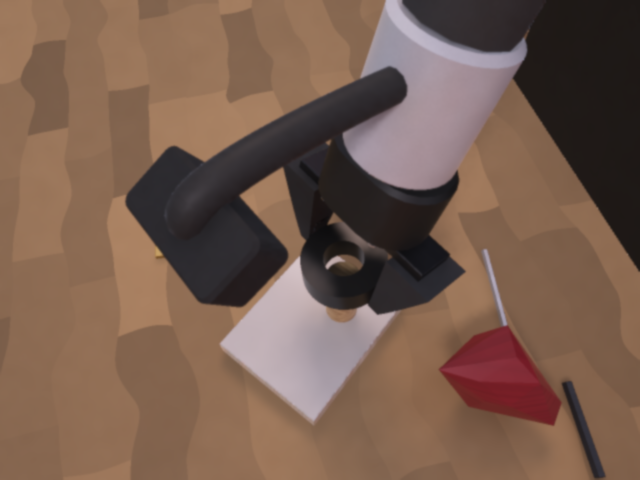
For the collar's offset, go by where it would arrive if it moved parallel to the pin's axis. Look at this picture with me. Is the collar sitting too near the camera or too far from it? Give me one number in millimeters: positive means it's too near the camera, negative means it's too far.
-1.9 mm

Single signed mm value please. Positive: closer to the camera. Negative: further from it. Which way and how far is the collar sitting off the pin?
-1.9

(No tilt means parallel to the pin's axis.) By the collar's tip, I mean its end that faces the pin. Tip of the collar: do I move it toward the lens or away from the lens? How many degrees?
Away from the lens, 2°

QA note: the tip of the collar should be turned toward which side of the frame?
Left

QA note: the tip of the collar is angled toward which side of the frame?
Right
